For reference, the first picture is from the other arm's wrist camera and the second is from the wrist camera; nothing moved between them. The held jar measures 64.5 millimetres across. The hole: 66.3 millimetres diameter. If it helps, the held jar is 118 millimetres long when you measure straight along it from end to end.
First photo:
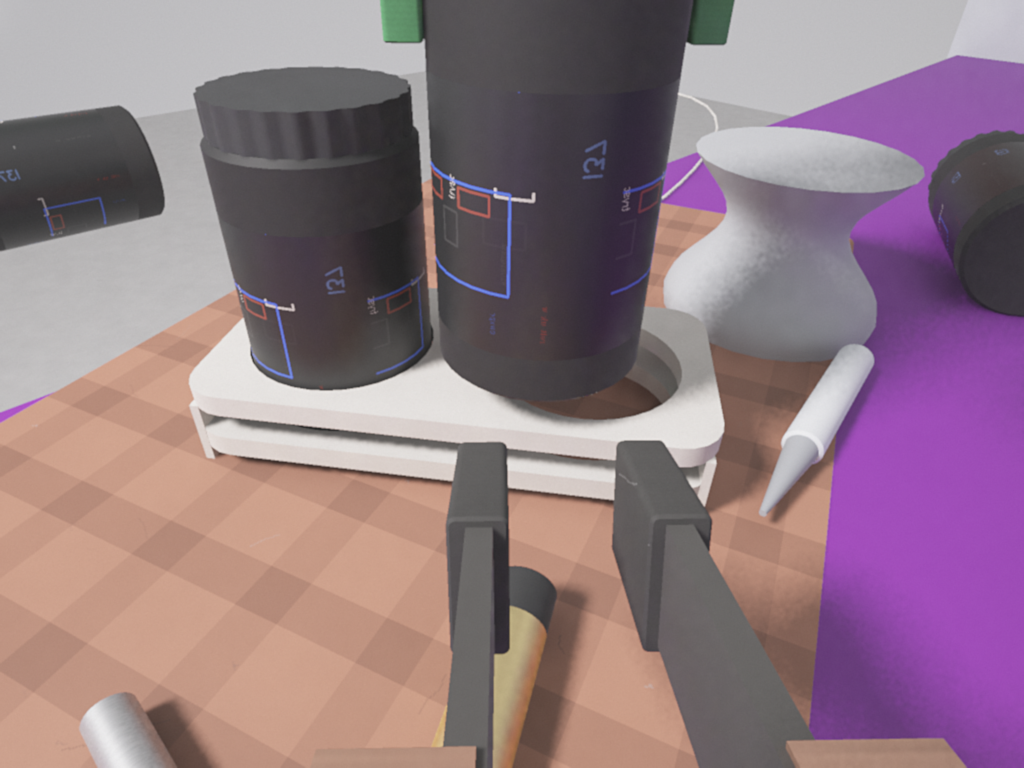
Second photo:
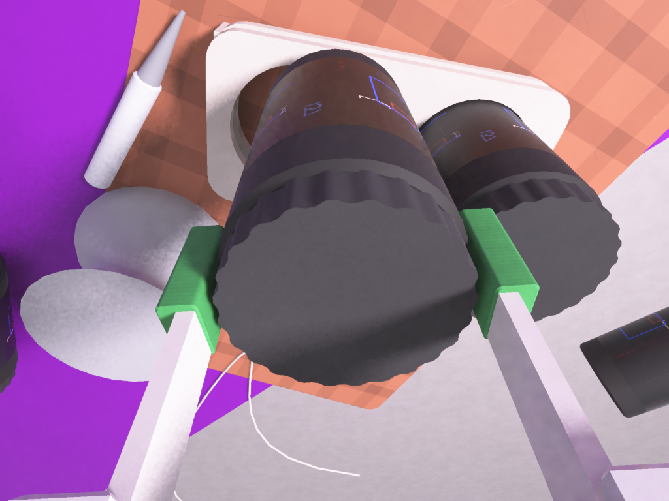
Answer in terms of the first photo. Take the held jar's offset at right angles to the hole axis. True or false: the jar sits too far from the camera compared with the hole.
False

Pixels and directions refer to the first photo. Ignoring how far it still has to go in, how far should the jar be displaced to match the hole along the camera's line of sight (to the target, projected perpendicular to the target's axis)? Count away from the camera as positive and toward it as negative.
+13.2 mm

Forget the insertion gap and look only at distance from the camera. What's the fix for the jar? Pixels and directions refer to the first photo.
Move it away from the camera.

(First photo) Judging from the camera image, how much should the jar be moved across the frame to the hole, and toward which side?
17.2 mm toward the right

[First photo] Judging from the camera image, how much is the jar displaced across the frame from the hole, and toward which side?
17.2 mm toward the left
